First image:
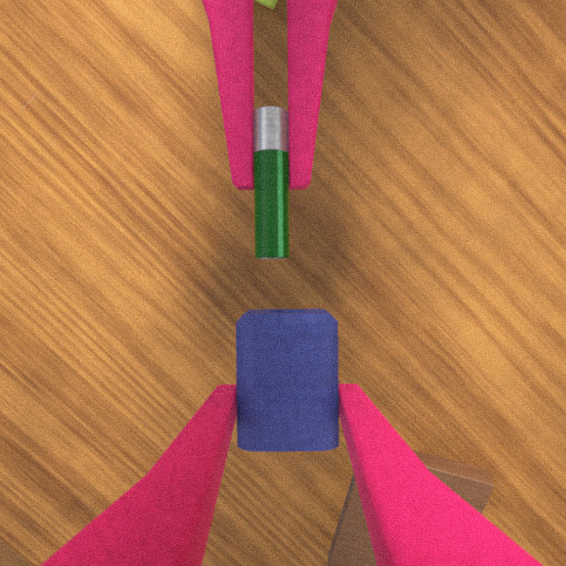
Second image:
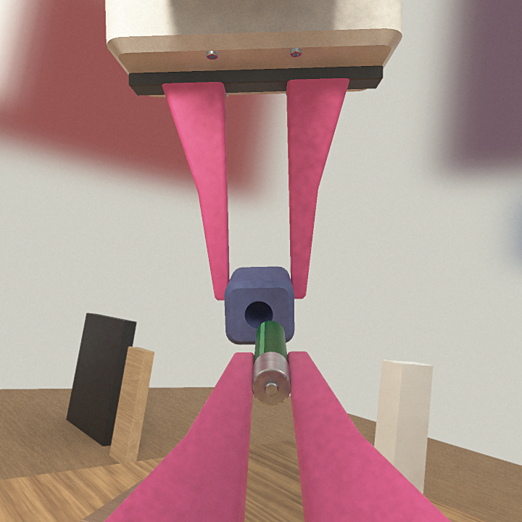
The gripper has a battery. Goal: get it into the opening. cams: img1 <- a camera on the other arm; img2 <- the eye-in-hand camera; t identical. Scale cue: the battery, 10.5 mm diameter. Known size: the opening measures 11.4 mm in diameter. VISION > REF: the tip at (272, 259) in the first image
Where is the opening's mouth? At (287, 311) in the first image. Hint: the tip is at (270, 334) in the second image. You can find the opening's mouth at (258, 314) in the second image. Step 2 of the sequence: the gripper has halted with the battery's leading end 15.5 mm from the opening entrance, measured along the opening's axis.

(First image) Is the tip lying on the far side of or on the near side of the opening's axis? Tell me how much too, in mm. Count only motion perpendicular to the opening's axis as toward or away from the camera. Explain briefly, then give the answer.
The first image: tip at (272, 259), opening at (287, 311)
The second image: tip at (270, 334), opening at (258, 314)
Let g be the gap along the axis, d the offset away from the first image's camera, and s the offset to the right in the first image
s ≈ -4.4 mm
In the first image it looks 15.6 mm out along the axis: 1.0 g + 0.07 d = 15.6
In the second image it looks 6.7 mm out along the axis: 0.28 g + 0.96 d + 0.1 s = 6.7
Solving: g = 15.4 mm, d = 2.9 mm
Answer: 2.9 mm to the far side
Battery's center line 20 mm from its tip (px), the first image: (271, 192)
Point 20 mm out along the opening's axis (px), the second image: (257, 330)
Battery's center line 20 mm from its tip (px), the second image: (270, 354)
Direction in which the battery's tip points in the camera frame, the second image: [0.01, -0.15, 0.99]
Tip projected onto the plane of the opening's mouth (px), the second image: (270, 321)
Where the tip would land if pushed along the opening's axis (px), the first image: (272, 310)
